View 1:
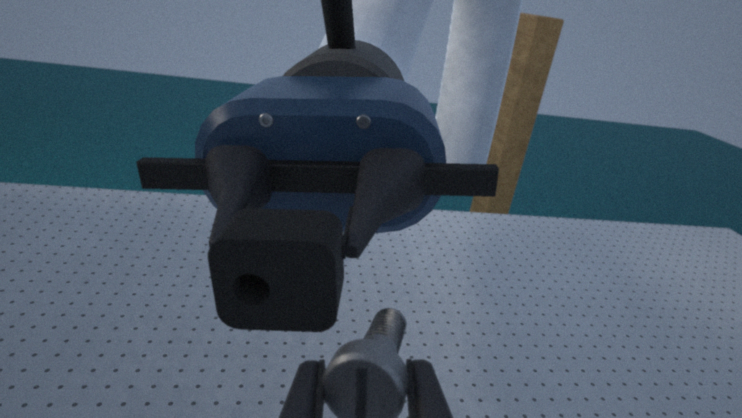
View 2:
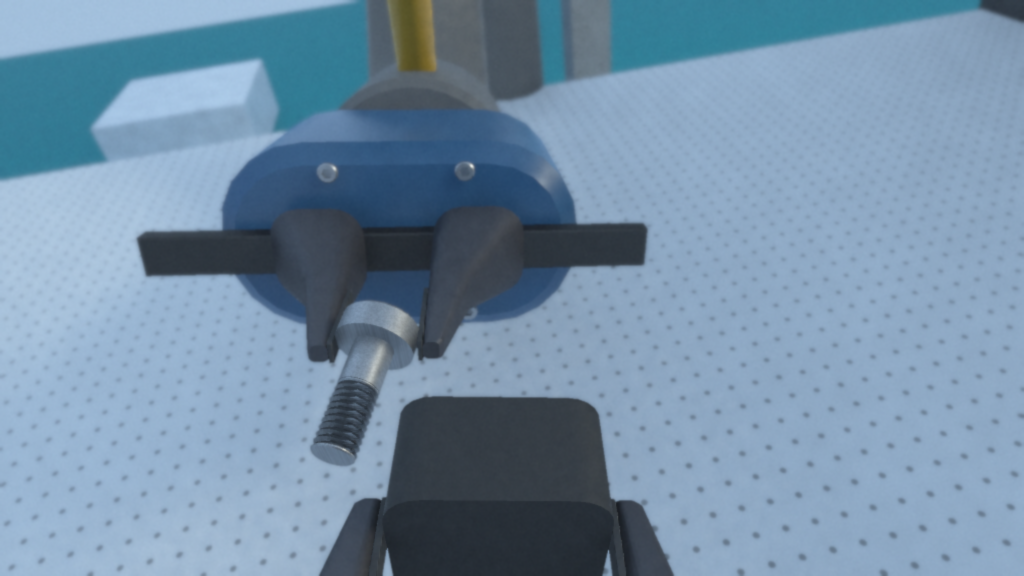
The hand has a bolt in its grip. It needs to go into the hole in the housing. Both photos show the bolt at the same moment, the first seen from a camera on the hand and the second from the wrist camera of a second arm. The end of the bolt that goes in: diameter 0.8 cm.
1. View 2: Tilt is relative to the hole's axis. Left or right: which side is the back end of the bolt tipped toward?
Right

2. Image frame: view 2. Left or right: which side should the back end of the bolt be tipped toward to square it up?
Left

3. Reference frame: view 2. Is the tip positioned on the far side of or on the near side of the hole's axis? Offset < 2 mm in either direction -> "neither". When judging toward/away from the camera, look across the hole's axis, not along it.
far side

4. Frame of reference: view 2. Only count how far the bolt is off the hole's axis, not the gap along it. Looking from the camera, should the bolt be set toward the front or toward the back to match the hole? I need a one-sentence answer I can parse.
It should be set toward the front.

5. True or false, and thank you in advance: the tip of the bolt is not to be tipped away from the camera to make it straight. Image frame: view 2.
True
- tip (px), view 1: (390, 322)
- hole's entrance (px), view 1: (251, 289)
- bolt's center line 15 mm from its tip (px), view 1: (376, 356)
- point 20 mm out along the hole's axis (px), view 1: (222, 348)
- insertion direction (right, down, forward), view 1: [0.05, -0.42, 0.91]
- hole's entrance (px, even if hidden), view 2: (534, 454)
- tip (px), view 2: (332, 456)
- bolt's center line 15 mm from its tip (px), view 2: (361, 379)
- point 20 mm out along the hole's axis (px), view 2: (531, 362)
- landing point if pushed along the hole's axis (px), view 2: (327, 474)
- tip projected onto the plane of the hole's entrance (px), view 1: (390, 313)
